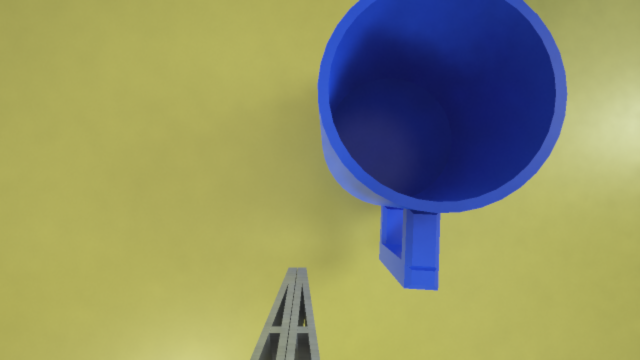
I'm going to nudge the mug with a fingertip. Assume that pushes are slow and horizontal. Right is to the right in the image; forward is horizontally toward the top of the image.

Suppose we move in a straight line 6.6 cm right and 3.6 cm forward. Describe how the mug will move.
It slides, and turns counterclockwise by about 25° (seen from above).

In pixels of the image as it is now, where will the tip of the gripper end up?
(495, 175)

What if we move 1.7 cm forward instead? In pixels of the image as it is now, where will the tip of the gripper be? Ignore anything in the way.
(298, 234)

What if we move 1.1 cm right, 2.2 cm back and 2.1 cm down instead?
(329, 327)

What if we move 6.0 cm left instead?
(123, 282)

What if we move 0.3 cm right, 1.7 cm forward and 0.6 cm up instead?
(306, 234)

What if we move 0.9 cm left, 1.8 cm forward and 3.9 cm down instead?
(287, 220)

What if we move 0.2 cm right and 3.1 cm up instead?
(294, 321)

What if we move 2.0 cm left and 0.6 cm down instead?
(243, 279)

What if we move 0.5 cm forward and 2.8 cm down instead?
(303, 254)
